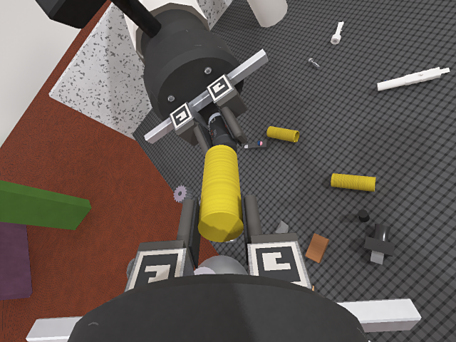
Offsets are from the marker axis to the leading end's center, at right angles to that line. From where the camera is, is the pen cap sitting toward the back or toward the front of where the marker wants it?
front
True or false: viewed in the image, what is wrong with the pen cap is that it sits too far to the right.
False
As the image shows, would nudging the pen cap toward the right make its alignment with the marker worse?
No
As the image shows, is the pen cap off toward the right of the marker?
No
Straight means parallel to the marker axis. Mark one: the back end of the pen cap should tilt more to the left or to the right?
right
